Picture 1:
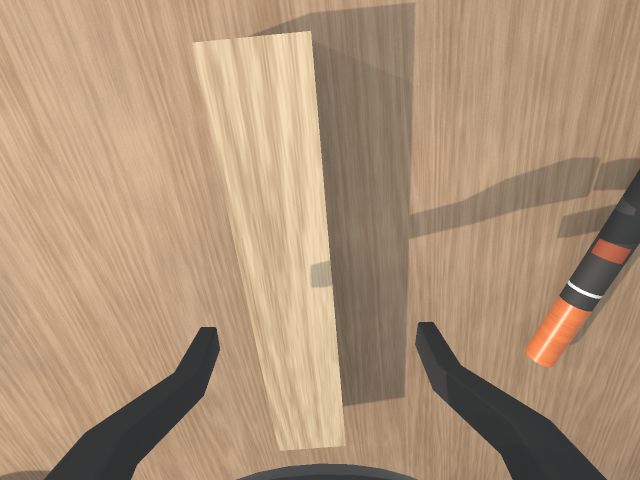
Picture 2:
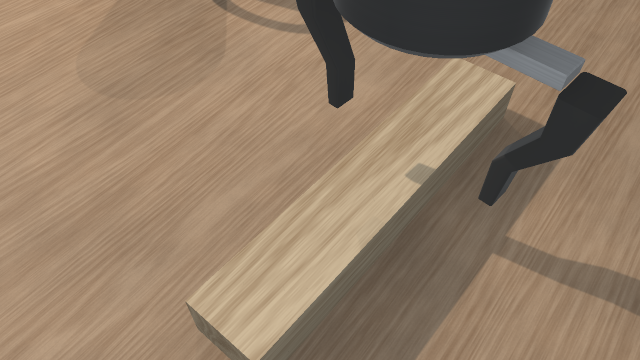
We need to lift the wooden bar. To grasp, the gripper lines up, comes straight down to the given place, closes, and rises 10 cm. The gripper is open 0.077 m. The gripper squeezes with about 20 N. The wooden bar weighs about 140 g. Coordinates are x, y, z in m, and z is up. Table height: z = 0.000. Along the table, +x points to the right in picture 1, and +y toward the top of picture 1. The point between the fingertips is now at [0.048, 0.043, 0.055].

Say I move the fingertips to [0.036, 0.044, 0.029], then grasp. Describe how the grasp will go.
The fingers miss it, and close on air.

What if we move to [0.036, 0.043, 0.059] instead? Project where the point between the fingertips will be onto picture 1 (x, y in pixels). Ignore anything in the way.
[285, 345]

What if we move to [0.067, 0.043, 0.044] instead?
[362, 317]

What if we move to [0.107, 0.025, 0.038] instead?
[445, 340]

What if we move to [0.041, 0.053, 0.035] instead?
[299, 287]
